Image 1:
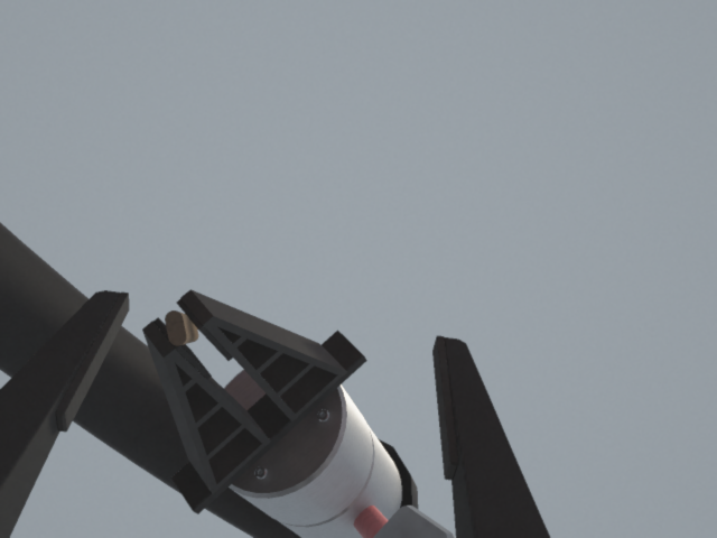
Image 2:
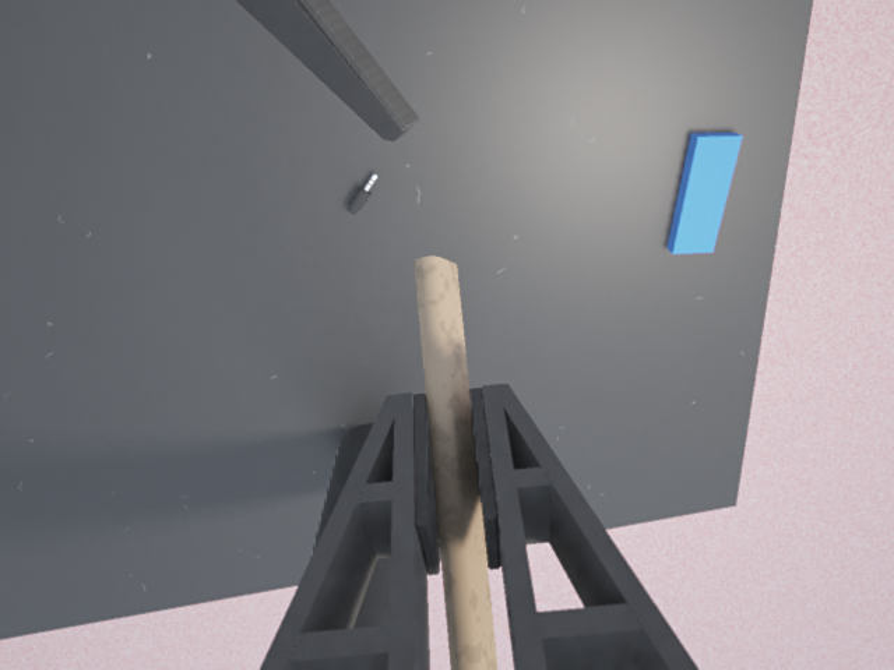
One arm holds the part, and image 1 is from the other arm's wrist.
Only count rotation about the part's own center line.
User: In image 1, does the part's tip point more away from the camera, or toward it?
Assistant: Toward
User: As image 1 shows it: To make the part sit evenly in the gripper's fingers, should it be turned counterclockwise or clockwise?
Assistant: Counterclockwise
